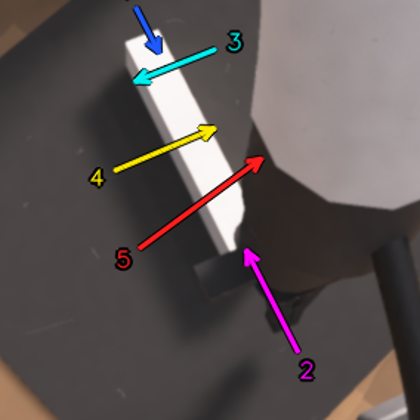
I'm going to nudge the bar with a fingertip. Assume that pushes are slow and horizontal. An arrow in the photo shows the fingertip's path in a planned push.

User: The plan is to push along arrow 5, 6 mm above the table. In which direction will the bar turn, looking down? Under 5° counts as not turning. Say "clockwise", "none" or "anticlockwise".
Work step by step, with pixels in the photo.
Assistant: The push goes from [140, 247] to [260, 158].
In the photo, it goes mostly right.
The center of mass is at [195, 153]. Projected to the push's height, it's at [194, 159].
The push's line passes below the center of mass.
Pushing right, below the center of mass, turns it counterclockwise.
Answer: anticlockwise
